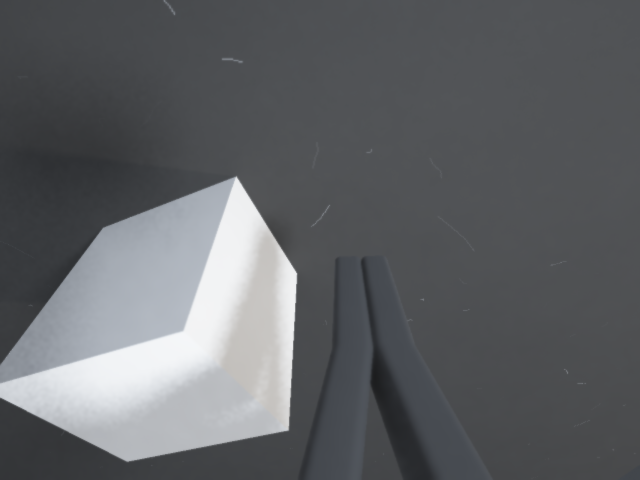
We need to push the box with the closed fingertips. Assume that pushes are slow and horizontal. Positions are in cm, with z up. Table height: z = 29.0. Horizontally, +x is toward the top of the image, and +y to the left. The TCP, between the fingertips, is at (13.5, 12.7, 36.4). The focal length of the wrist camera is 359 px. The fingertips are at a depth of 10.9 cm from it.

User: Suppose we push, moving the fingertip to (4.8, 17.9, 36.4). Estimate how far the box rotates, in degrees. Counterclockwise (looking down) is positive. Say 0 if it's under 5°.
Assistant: -39

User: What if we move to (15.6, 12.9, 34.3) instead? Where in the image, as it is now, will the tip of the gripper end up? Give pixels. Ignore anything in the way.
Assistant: (348, 185)

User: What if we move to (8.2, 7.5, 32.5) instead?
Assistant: (450, 296)
